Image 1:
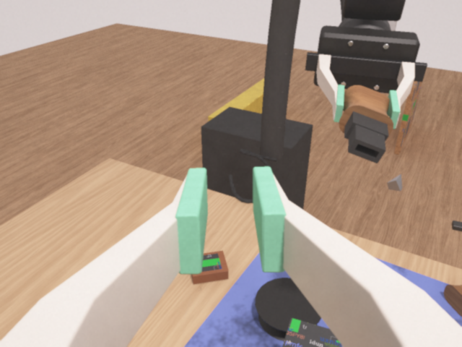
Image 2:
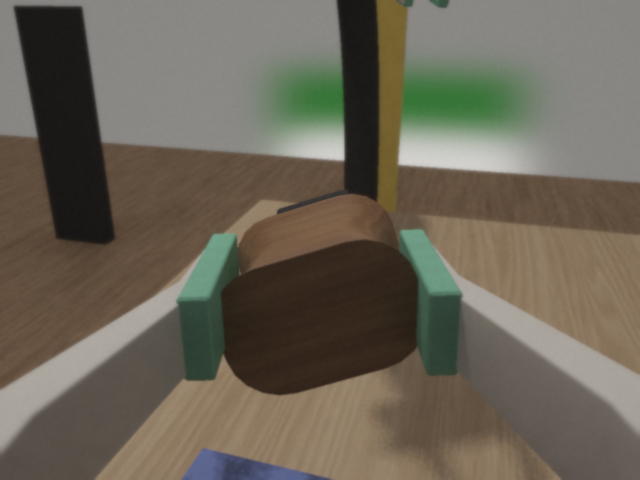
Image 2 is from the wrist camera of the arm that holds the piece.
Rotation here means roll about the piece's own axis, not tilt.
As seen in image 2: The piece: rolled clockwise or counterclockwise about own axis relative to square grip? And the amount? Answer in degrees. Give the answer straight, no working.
Counterclockwise, 16°

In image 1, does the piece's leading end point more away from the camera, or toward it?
Toward

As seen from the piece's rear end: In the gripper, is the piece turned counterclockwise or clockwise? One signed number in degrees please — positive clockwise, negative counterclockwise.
-16
